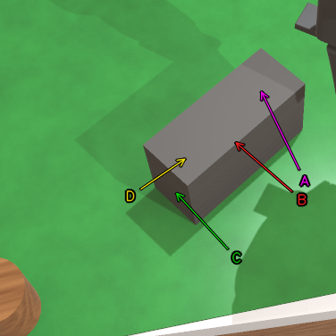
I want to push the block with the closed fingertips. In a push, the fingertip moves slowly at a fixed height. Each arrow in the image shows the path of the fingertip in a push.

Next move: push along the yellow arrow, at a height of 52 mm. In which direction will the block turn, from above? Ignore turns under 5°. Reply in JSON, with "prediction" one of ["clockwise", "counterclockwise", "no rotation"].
{"prediction": "no rotation"}
